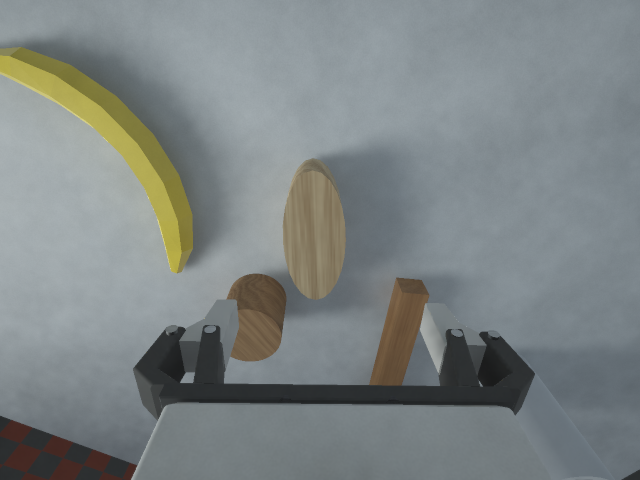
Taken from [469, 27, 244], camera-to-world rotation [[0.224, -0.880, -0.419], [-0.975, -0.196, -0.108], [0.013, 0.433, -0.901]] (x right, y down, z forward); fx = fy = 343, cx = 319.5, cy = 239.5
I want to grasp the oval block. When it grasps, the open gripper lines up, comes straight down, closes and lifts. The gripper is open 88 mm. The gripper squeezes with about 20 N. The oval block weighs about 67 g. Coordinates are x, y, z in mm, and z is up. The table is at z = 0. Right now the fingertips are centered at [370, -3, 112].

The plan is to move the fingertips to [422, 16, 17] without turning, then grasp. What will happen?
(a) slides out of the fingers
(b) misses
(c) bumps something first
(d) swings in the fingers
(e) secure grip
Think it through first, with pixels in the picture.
Open fingertips: [248, 156] and [382, 159]
Their height above the table: 17 mm
Way in: clear.
The fingers overlap it by 18 mm from their tips.
They meet a corner or a slope.
That's too steep for friction to hold.
Answer: a

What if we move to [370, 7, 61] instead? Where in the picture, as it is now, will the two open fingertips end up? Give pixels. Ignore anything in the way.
[239, 257] and [383, 260]

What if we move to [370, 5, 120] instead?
[216, 321] and [410, 324]

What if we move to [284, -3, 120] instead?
[216, 444] and [372, 445]

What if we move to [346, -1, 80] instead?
[241, 312] and [391, 314]
